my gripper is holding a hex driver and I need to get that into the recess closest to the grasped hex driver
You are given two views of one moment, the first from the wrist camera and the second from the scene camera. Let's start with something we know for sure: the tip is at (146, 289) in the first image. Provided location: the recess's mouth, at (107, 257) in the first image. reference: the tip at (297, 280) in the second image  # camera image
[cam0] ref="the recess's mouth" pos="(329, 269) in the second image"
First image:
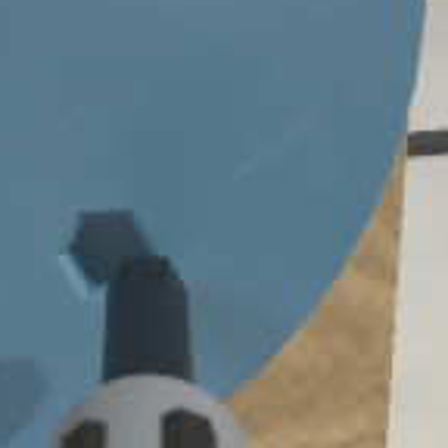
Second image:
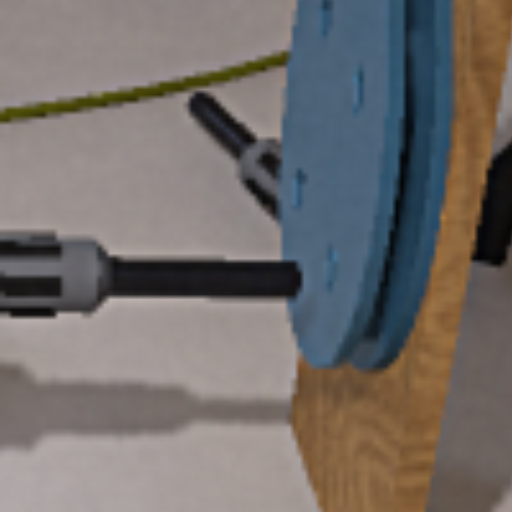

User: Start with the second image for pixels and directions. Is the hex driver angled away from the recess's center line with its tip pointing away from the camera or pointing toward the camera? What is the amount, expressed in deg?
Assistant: 2° away

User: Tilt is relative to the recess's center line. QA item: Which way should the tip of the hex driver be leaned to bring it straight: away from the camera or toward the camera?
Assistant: The tip should be leaned 2° toward the camera.

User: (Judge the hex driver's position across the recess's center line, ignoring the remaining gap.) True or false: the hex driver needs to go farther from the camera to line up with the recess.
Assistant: True

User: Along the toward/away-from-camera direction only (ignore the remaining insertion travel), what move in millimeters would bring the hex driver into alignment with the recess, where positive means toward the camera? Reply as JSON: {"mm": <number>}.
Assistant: {"mm": -3.2}

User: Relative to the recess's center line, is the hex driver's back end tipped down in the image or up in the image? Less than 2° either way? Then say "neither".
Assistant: neither

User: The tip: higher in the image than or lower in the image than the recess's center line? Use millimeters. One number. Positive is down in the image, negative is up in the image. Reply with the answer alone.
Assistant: 2.5

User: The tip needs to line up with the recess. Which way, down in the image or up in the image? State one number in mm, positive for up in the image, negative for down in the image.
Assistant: 2.5

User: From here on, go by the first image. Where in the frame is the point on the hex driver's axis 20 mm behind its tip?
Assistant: (147, 368)

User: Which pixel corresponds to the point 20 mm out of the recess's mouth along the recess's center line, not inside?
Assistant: (94, 329)

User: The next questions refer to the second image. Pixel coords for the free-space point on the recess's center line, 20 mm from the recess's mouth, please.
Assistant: (228, 265)

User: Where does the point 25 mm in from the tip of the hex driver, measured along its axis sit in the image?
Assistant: (170, 277)

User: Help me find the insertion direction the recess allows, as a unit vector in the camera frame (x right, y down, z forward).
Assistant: [1.00, 0.03, 0.05]

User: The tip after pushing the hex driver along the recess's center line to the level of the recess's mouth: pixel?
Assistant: (332, 282)

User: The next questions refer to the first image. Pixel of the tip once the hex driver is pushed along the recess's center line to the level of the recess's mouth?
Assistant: (149, 266)

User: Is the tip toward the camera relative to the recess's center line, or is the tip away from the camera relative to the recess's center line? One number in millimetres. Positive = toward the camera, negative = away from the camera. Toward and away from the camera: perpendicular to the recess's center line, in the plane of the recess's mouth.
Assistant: -0.3

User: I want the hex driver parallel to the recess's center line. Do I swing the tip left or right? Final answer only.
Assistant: right

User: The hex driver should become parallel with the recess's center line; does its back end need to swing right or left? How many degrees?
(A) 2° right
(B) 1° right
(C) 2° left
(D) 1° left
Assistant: C
